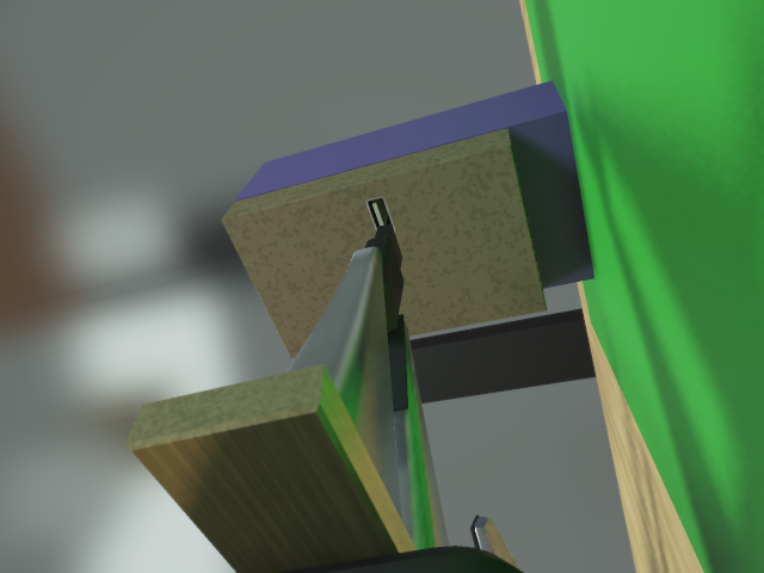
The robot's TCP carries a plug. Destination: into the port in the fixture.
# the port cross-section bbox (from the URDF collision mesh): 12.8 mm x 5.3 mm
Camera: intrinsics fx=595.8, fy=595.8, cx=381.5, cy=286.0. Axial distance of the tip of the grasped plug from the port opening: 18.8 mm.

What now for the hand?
Move the plug 4.8 mm left and 2.1 mm away from the camera. Then guide it straight in.
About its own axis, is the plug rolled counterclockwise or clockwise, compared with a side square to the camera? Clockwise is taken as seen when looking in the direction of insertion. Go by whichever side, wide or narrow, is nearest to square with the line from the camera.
Counterclockwise
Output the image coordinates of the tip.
(390, 242)
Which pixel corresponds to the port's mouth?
(381, 216)
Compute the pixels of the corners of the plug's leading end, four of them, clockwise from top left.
(377, 226), (392, 223), (403, 257), (388, 260)
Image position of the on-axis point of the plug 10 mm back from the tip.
(386, 258)
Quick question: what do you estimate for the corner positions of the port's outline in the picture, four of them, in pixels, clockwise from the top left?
(367, 201), (382, 197), (394, 232), (379, 235)
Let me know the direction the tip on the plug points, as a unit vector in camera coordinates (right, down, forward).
[0.12, -0.53, 0.84]
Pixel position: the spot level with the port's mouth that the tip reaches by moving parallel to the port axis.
(396, 214)
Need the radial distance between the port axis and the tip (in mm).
5.2 mm
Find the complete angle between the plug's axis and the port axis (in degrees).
0 degrees
